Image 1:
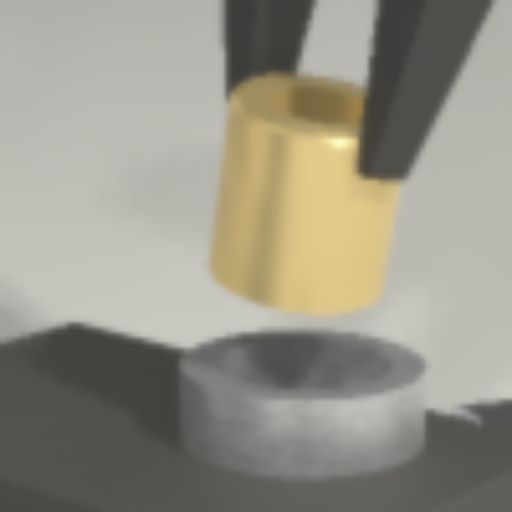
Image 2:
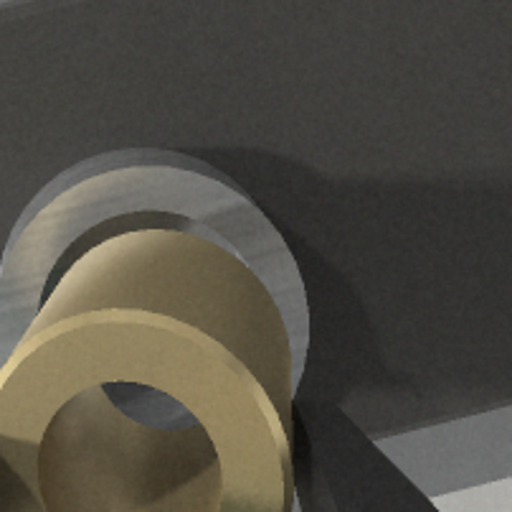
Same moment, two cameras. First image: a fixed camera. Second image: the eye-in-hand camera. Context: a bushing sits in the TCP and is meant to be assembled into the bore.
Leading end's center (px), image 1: (296,275)
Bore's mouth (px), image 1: (304,363)
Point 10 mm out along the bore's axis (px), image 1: (304,295)
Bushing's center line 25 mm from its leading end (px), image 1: (320,109)
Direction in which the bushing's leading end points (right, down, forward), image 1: [-0.19, 0.87, 0.45]
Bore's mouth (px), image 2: (150,325)
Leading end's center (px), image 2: (163,356)
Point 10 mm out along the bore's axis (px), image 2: (159,359)
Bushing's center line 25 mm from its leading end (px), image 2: (129,473)
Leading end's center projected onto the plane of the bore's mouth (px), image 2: (151,312)
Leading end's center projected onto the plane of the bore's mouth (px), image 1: (295,364)

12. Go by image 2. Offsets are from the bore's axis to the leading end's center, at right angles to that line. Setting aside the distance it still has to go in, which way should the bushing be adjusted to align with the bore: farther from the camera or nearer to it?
Farther

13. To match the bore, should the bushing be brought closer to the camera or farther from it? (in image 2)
Farther

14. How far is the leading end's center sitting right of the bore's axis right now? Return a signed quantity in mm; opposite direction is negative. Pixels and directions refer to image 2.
0

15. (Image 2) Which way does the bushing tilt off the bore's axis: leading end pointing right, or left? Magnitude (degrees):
Right, 11.3°

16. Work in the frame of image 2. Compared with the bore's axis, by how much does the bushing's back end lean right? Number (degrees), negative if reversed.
-11.3

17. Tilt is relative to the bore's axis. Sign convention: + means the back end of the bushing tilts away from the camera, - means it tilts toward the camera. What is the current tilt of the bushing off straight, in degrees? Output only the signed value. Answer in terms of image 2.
-3.1

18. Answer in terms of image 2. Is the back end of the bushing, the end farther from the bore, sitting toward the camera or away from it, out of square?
Toward the camera
